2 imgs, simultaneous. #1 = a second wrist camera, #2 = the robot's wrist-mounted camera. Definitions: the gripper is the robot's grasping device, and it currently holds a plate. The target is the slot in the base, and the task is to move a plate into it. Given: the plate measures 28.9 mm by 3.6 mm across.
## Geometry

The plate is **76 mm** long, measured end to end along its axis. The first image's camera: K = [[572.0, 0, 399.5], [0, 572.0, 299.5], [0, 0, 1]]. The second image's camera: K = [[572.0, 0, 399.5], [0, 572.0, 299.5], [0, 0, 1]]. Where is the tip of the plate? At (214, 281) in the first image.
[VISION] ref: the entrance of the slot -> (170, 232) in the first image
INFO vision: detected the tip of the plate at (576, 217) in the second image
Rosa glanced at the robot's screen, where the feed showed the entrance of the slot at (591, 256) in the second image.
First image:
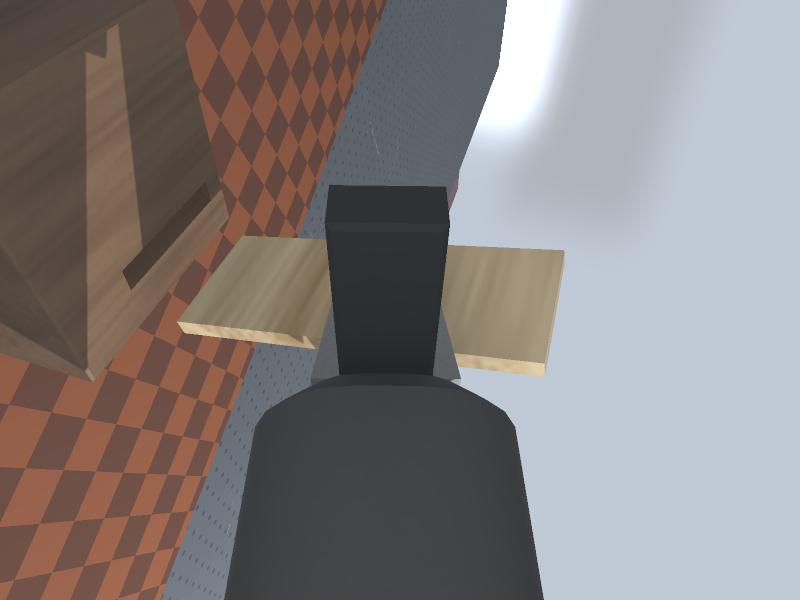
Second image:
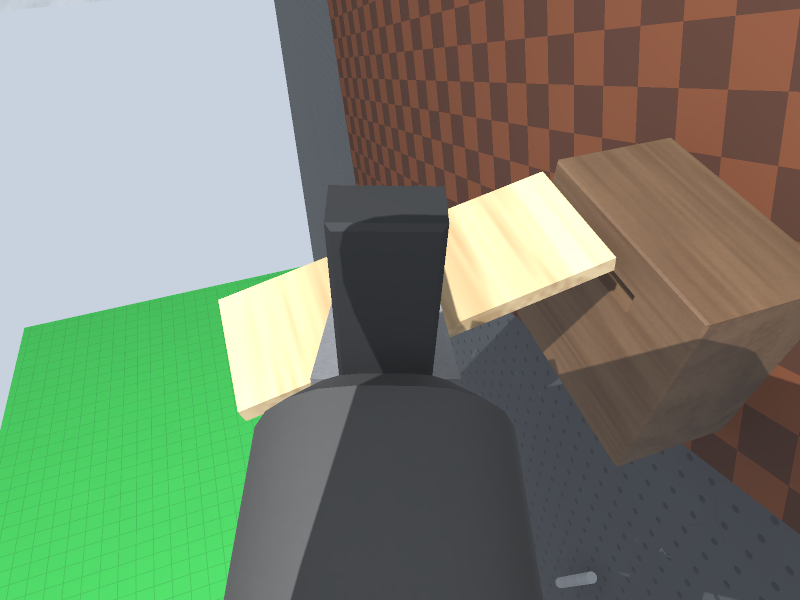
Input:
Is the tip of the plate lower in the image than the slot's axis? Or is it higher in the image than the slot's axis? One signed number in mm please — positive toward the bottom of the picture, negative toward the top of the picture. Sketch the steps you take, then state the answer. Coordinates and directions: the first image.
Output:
Leading end at (214, 281), slot at (170, 232)
Gap along the axis ≈ 7.1 mm
Pushed straight in, it lands at (187, 273)
Its miss has a component of 35.9 px toward the bottom of the picture
Scale that way ≈ 4.48 px/mm
Offset = 35.9 / 4.48 = 8.0 mm
So: 8.0
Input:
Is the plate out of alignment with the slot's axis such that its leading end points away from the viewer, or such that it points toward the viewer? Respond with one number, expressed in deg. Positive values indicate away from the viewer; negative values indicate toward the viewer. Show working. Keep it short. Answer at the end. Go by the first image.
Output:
If it were straight, the plate would be seen about 61° from end-on
It's seen about 51° from end-on
Its tail end leans 61 - 51 = 10° toward the viewer, so its leading end points away from the viewer
So: 10
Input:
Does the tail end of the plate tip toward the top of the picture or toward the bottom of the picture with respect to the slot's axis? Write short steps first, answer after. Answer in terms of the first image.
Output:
Leading end at (214, 281)
50 mm back along its center line: (420, 297)
If it were straight, that would be at (423, 336)
The difference has a component of 37.0 px toward the top of the picture
At about 4.85 px/mm, that's 37.0 / 4.85 = 7.6 mm
Its tail end leans asin(7.6 / 50) = 9° that way, so its leading end points toward the bottom of the picture
So: Up
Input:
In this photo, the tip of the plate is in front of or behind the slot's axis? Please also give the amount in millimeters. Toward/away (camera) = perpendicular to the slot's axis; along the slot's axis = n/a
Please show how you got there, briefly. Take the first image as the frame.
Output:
The first image: leading end at (214, 281), slot at (170, 232)
The second image: leading end at (576, 217), slot at (591, 256)
Let g be the gap along the axis, d the offset away from the first image's camera, and s the offset downward in the first image
s ≈ 8.0 mm
In the first image it looks 11.5 mm out along the axis: 0.83 g + 0.55 d - 0.02 s = 11.5
In the second image it looks -8.7 mm across the axis (down is positive): -0.98 d + 0.17 s = -8.7
Solving: g = 7.2 mm, d = 10.3 mm
So: Behind, 10.3 mm
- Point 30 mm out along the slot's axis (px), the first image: (298, 264)
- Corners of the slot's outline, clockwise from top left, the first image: (205, 181), (210, 200), (131, 290), (122, 271)
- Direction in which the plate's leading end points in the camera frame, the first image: [-0.93, -0.08, 0.35]
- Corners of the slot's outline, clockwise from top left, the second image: (559, 206), (634, 296), (626, 313), (554, 224)
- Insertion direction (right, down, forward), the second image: [0.94, -0.23, 0.24]
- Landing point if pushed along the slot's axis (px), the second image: (606, 210)
